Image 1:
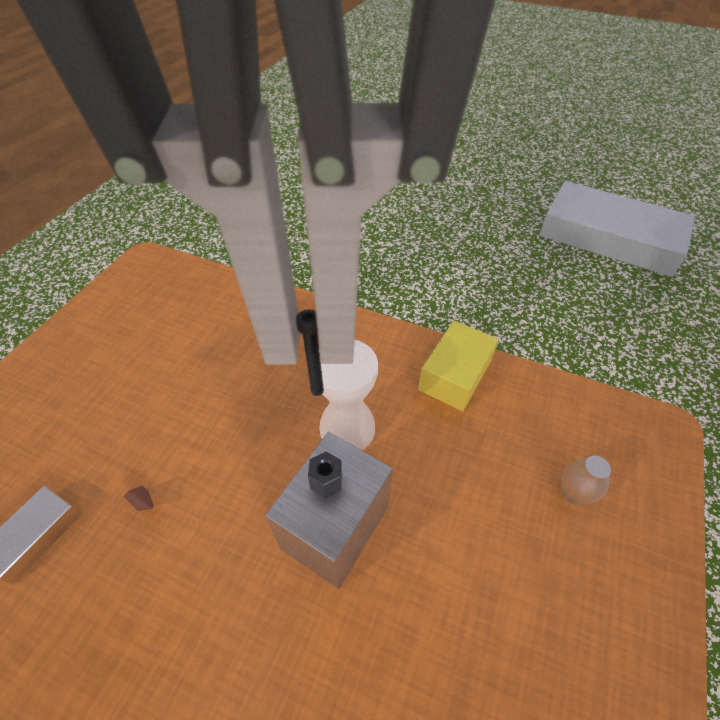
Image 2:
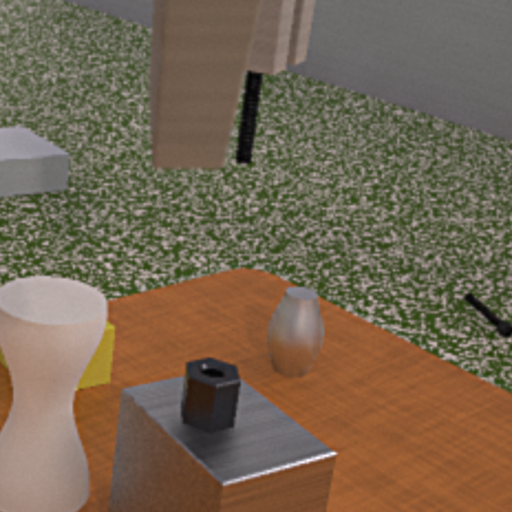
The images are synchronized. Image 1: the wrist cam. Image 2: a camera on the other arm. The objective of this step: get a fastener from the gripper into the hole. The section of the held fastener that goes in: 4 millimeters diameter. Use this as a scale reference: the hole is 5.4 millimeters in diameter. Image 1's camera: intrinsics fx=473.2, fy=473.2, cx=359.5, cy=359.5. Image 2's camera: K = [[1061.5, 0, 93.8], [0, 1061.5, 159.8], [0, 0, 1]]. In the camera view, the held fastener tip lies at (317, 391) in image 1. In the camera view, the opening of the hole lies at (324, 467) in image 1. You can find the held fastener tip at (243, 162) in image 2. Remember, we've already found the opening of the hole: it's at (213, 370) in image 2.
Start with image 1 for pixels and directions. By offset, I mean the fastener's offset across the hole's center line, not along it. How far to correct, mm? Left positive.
0.9 mm

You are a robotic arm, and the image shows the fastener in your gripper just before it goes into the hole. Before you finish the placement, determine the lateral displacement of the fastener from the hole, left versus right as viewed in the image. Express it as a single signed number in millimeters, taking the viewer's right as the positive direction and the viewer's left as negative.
+0.9 mm

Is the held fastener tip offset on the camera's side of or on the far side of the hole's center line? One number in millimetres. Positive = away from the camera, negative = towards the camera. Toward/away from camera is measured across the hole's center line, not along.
-0.2

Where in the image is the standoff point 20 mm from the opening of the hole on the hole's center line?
(321, 443)

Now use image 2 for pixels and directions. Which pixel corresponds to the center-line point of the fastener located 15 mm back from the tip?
(251, 98)

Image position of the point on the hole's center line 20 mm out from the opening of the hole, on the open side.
(223, 294)

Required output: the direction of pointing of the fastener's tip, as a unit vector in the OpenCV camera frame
[-0.08, 0.95, 0.30]

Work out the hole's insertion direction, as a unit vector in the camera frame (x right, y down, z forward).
[-0.09, 0.95, 0.30]

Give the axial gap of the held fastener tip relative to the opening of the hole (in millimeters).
52.7

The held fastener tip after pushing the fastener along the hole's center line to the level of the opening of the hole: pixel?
(214, 369)

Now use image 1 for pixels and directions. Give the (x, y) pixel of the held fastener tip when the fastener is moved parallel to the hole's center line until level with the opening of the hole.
(327, 467)
